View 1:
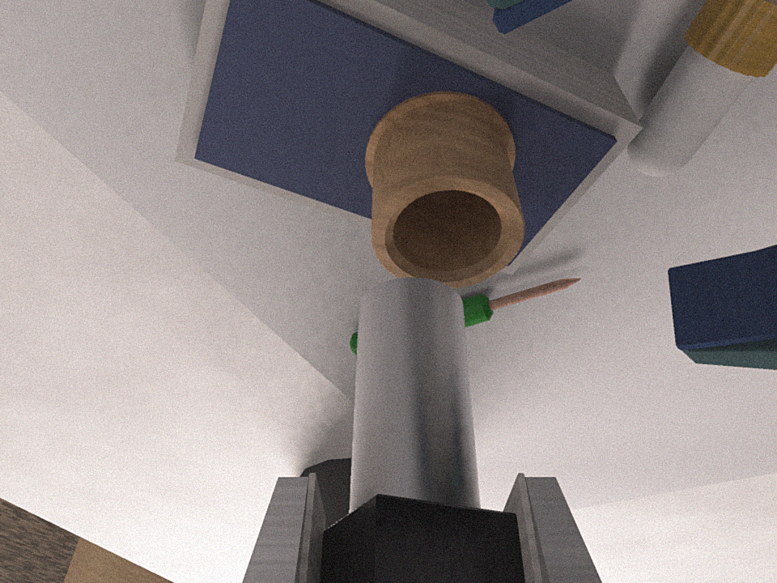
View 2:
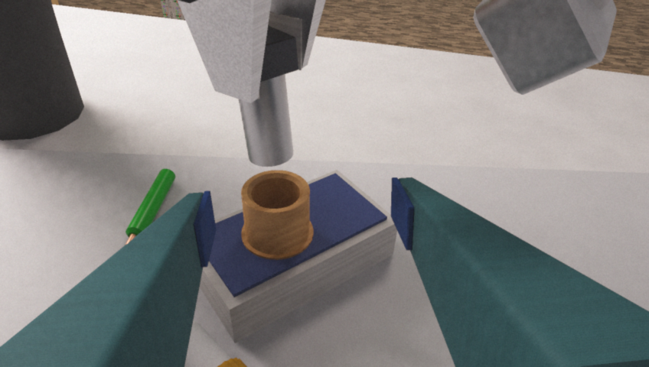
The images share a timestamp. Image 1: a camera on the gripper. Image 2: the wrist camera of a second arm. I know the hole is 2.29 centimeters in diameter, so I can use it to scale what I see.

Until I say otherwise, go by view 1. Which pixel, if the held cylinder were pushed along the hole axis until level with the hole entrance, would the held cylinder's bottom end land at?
(409, 264)

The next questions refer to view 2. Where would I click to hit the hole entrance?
(275, 189)

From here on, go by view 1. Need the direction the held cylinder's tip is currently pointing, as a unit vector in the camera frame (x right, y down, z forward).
[0.01, -0.80, 0.59]

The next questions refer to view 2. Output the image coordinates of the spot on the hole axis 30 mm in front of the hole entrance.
(273, 135)

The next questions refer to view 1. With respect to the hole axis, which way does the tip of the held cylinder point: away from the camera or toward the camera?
Toward

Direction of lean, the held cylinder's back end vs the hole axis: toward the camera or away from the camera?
Away

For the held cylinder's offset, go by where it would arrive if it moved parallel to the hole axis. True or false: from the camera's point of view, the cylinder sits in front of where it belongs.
False

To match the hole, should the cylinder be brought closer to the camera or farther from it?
Closer

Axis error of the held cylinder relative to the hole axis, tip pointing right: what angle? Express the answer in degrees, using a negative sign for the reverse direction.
1

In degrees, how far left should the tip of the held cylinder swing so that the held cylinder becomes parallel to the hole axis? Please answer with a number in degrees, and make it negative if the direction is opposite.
1

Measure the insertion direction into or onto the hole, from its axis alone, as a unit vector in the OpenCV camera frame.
[0.00, -0.74, 0.67]

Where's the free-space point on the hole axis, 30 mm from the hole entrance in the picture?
(460, 357)

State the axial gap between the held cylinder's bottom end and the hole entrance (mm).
12.8 mm

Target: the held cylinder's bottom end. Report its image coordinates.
(410, 309)

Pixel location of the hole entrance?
(447, 239)

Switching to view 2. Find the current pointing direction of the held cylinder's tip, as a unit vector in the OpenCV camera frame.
[0.05, 0.81, 0.58]

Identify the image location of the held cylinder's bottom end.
(271, 154)

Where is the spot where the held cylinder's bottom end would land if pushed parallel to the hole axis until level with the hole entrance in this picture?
(272, 176)

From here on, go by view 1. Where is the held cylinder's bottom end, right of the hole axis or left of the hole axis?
Left
